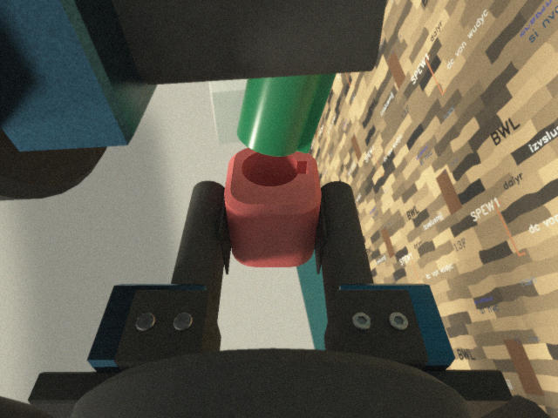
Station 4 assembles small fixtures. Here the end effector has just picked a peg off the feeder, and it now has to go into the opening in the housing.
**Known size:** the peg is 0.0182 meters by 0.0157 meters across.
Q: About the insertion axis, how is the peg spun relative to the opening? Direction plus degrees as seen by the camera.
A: CW 5.5°
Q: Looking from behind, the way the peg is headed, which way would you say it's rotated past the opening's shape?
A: Clockwise.
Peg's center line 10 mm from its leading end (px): x=277, y=102
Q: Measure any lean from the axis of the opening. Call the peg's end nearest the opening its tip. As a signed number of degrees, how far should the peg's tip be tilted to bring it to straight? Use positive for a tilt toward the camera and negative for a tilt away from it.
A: -6.1°
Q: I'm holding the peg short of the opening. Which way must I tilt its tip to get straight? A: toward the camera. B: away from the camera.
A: B
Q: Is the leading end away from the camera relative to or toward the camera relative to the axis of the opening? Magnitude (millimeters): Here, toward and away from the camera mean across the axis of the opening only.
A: Toward, 11.7 mm
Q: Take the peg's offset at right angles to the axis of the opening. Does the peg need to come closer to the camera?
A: No.
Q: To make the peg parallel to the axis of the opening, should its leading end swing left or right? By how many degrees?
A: Right, 14.1°
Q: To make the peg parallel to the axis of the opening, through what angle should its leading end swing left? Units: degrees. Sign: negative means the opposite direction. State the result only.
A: -14.1
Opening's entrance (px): x=270, y=167
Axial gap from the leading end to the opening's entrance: 17.6 mm
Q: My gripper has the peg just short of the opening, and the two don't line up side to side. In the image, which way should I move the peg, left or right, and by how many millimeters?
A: Right, 0.8 mm
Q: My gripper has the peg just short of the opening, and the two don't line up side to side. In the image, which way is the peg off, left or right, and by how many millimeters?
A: Left, 0.8 mm
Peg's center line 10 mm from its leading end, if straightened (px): x=267, y=103
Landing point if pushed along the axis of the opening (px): x=268, y=192
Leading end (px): x=267, y=140
